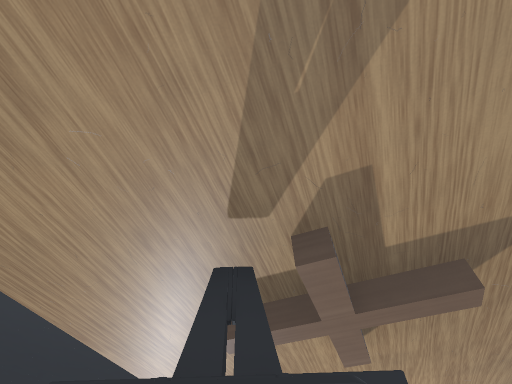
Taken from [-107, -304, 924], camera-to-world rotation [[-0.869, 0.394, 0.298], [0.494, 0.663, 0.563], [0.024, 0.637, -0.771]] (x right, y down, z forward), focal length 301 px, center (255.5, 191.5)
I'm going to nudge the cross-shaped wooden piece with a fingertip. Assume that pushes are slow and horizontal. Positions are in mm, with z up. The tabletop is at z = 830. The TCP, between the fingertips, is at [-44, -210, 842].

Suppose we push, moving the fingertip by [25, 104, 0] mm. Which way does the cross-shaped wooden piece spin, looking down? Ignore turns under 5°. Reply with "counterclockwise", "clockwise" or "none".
counterclockwise

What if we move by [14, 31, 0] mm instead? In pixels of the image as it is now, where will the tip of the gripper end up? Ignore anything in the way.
[242, 308]

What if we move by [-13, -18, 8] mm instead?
[236, 251]

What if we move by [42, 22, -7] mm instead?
[191, 302]
